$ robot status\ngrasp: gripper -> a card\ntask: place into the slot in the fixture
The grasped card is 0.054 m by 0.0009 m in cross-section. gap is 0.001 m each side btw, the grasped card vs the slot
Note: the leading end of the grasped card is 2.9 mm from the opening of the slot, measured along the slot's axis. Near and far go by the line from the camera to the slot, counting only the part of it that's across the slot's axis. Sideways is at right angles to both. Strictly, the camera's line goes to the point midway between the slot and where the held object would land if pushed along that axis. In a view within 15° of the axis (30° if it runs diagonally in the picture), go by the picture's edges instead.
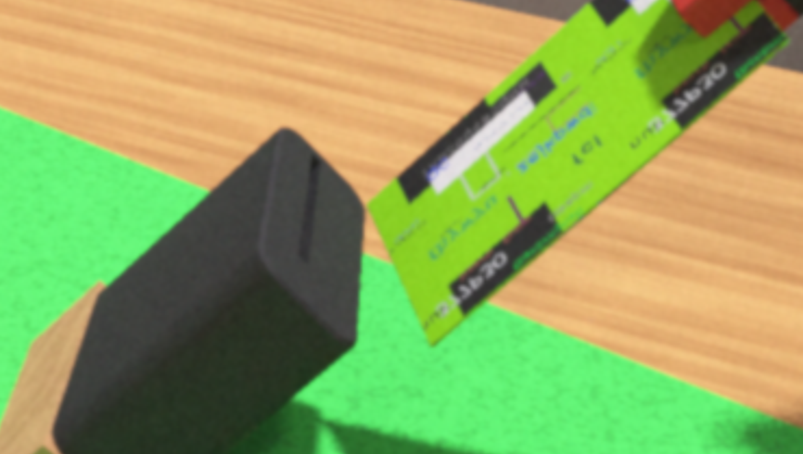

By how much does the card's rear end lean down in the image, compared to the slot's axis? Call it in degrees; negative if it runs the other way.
-1
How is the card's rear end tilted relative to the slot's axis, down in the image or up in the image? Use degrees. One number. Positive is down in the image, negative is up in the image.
-1
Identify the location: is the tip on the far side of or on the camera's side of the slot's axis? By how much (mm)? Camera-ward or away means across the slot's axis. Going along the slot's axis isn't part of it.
Far side, 6.3 mm
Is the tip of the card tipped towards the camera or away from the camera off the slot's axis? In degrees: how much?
Towards, 4°
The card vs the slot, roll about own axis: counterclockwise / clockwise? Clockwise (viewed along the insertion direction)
Counterclockwise
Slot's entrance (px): [310, 206]
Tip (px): [397, 273]
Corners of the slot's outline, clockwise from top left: [311, 153], [321, 162], [308, 265], [298, 255]
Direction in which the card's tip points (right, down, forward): [-0.71, 0.62, 0.34]
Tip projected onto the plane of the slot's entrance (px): [386, 282]
